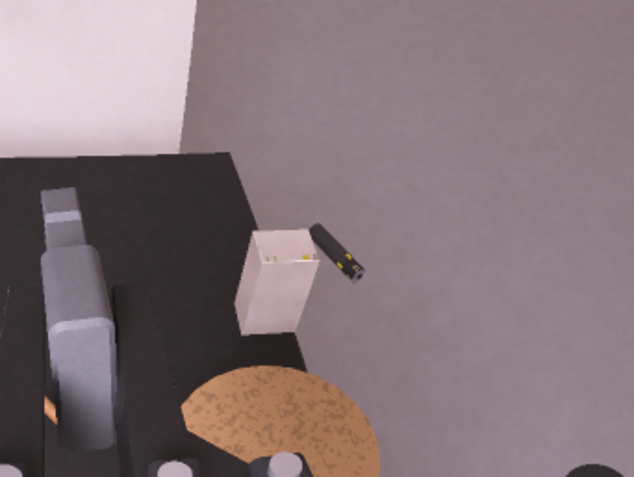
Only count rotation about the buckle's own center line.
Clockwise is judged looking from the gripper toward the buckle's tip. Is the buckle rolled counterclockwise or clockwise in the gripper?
counterclockwise
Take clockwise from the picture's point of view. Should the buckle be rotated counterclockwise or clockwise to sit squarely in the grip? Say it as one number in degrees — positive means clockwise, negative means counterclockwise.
+4
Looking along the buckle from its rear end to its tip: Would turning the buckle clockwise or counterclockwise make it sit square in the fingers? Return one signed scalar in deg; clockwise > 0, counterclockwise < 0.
+4
